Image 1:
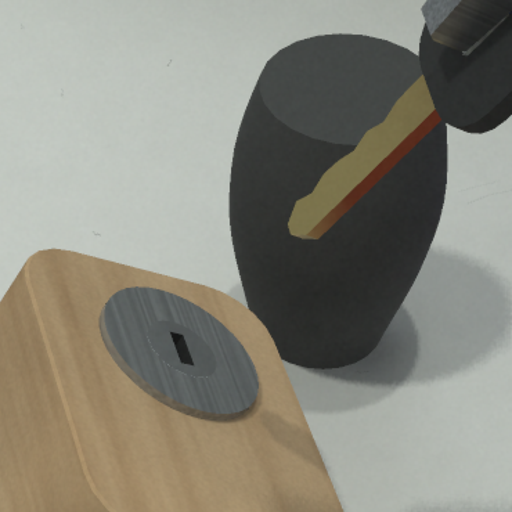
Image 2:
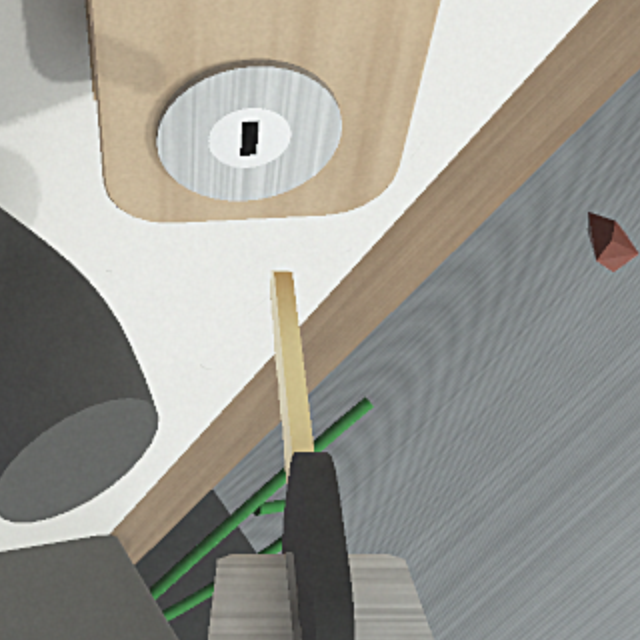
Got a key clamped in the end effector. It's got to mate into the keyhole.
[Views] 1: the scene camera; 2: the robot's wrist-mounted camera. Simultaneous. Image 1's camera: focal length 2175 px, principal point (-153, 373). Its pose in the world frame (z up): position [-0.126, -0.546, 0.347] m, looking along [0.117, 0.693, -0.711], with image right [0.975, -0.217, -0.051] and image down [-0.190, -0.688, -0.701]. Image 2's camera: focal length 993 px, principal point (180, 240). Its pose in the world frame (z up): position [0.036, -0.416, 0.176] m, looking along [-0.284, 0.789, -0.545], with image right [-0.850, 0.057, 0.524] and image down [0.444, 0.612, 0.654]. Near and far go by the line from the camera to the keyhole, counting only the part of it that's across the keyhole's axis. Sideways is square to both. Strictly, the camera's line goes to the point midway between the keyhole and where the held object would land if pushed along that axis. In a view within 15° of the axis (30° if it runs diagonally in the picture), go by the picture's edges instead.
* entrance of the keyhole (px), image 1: (181, 348)
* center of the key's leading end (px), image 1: (295, 231)
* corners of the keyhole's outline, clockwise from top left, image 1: (169, 331), (183, 335), (194, 366), (180, 362)
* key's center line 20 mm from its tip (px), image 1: (376, 151)
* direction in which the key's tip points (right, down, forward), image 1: [-0.49, 0.57, 0.66]
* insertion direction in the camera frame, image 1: [-0.41, 0.69, 0.60]
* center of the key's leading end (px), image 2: (279, 276)
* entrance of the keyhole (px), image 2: (249, 138)
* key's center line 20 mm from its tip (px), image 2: (292, 391)
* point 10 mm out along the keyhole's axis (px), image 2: (256, 183)
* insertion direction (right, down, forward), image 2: [-0.07, -0.76, 0.64]
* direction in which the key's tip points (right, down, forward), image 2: [0.00, -0.67, 0.74]
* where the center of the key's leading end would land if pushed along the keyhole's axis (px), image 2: (251, 111)
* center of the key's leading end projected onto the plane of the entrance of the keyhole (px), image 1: (190, 372)
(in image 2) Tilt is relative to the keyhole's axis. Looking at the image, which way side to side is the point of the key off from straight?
Right
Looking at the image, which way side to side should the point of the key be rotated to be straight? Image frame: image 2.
Left
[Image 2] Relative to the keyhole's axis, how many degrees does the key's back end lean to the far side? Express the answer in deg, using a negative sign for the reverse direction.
-8
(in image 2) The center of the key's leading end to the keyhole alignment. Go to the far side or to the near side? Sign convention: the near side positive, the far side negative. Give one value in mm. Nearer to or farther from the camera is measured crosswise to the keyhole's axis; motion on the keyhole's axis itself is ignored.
-6
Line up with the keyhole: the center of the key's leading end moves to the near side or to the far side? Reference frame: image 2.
far side
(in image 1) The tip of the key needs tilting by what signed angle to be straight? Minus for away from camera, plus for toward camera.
+4°
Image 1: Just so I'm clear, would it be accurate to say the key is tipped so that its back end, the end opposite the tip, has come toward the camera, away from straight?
Yes
